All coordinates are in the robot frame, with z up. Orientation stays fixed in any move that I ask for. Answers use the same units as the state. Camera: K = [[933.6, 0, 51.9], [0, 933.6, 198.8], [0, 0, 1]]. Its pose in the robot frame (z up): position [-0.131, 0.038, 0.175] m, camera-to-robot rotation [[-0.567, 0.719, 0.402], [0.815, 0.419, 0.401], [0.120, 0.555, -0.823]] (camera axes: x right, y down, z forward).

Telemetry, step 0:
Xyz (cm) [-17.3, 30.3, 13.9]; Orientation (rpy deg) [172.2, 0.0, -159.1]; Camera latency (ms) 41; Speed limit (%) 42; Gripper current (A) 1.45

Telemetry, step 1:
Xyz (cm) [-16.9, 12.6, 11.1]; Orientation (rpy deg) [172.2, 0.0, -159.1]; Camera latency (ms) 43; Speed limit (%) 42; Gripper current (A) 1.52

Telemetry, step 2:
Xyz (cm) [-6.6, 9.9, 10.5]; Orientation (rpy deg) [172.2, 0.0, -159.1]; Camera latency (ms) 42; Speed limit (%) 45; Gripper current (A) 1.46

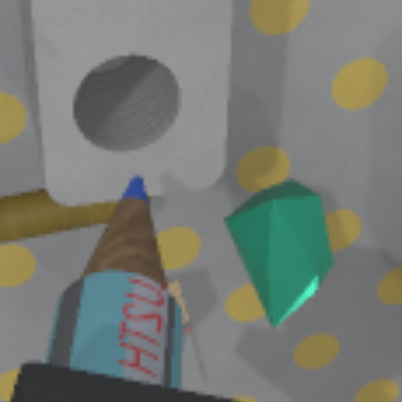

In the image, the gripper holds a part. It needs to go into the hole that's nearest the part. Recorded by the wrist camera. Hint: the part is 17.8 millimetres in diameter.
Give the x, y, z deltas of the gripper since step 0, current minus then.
[10.7, -20.4, -3.4]

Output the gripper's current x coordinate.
-6.6 cm
